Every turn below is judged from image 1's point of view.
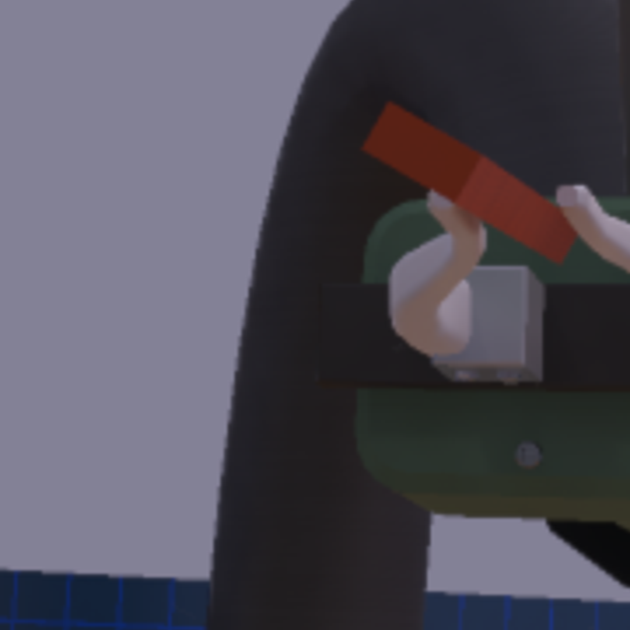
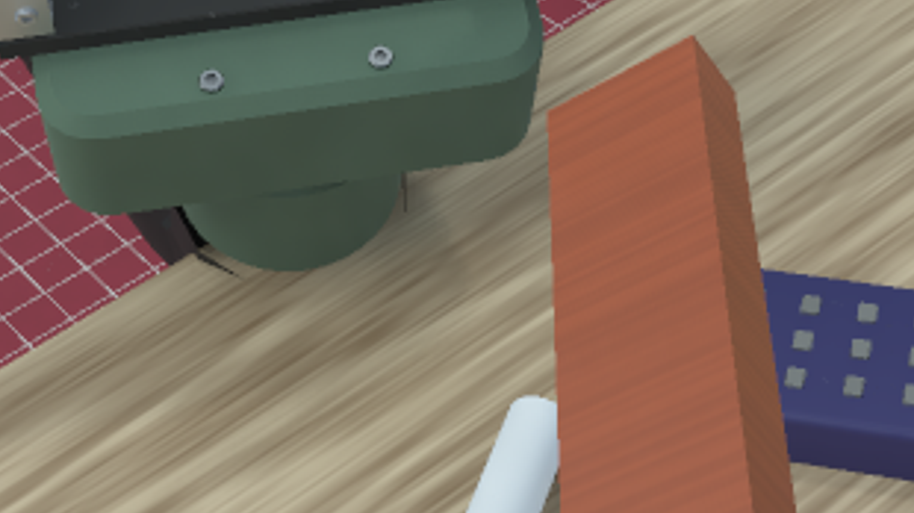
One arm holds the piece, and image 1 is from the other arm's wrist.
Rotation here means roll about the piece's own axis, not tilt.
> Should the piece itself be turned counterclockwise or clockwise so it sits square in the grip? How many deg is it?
30 degrees counterclockwise
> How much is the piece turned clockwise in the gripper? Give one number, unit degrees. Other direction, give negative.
30
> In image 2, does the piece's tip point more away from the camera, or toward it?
Away
